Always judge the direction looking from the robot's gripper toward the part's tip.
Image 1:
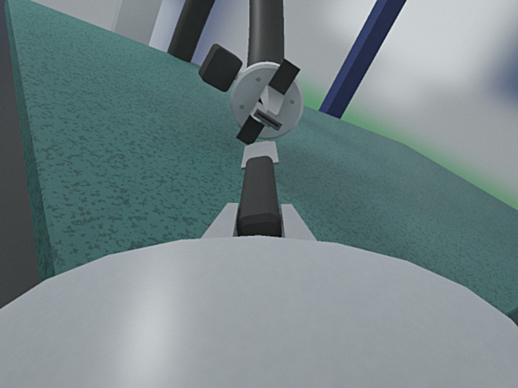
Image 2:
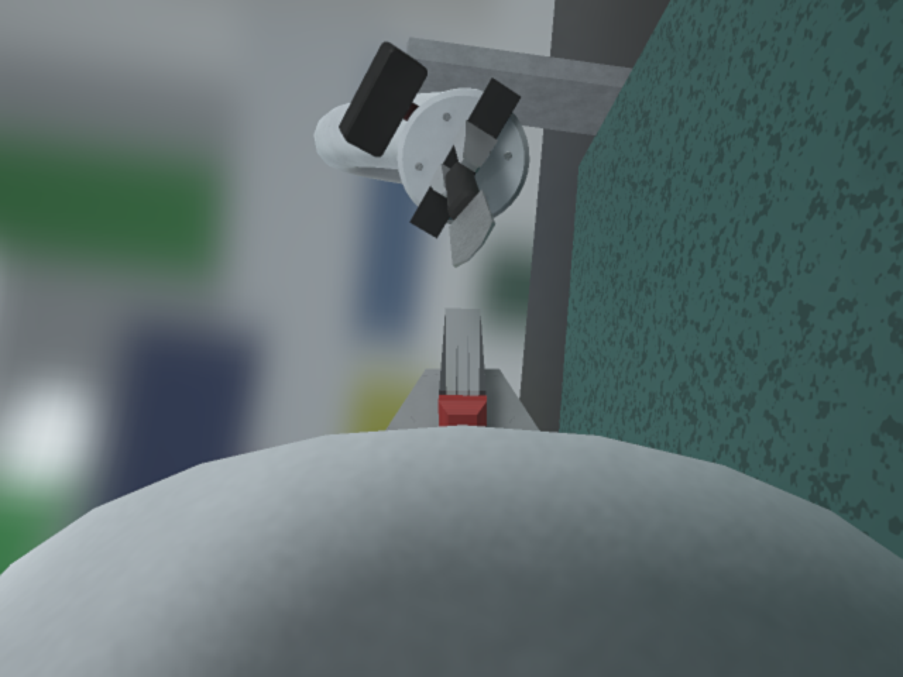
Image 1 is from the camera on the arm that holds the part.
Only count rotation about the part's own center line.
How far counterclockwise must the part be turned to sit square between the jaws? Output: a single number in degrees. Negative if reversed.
-10.5
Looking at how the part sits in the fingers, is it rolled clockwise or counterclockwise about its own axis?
Counterclockwise
